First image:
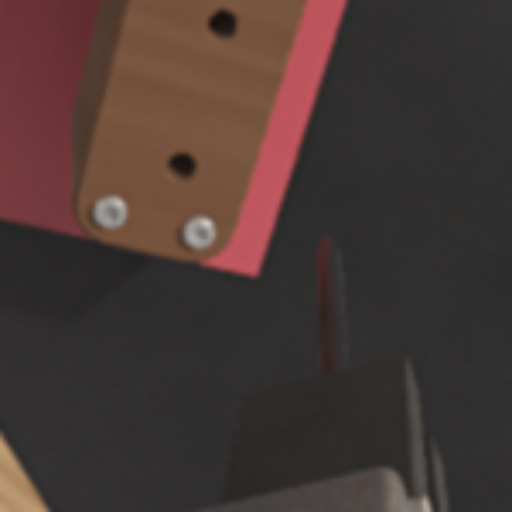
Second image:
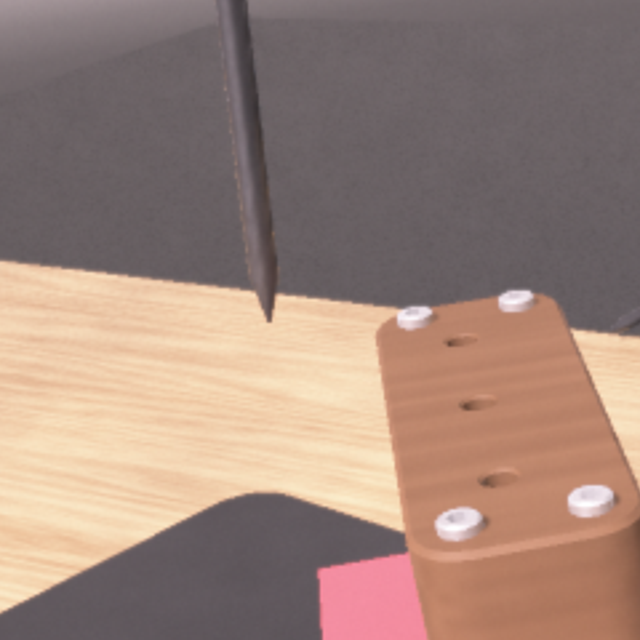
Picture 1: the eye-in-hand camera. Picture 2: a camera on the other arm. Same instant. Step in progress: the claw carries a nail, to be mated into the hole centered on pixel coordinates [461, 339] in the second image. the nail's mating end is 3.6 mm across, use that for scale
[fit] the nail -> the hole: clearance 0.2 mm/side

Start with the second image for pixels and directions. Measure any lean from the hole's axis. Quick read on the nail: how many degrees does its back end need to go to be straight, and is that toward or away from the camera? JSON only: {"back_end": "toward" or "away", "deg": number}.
{"back_end": "toward", "deg": 9}
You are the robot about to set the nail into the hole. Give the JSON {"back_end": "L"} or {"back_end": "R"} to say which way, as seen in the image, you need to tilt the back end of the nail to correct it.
{"back_end": "L"}
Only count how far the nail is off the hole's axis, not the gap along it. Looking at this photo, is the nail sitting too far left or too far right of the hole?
It's sitting too far left.
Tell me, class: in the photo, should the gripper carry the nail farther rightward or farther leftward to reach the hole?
It should carry it farther rightward.
